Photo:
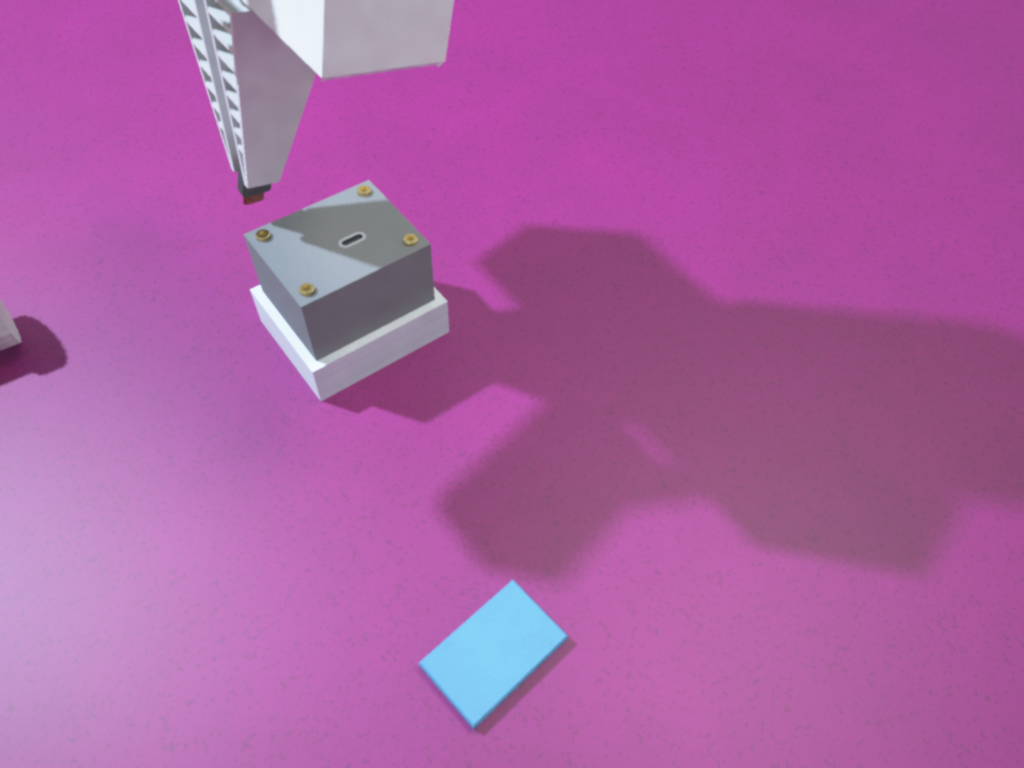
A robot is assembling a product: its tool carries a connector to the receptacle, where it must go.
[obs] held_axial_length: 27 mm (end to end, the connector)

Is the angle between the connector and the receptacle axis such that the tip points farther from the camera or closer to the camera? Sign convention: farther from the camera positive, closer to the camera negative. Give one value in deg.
13
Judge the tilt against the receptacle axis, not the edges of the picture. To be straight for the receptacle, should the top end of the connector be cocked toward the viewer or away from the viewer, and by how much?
Away from the viewer, 13°
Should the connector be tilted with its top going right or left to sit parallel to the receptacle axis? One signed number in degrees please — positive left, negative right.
14
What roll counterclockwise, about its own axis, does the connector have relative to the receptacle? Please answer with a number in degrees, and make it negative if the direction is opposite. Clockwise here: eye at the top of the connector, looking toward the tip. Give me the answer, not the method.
0
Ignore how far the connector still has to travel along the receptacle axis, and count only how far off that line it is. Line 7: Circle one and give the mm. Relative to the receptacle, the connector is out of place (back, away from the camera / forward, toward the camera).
Back, away from the camera, 27 mm
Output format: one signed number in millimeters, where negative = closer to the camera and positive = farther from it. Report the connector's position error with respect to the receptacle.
27
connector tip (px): (253, 200)
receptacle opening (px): (352, 239)
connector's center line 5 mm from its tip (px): (253, 192)
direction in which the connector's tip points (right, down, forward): [-0.33, 0.43, 0.84]
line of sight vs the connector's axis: 39 degrees
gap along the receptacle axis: 4 mm
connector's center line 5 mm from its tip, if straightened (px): (250, 190)
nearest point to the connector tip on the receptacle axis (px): (350, 232)
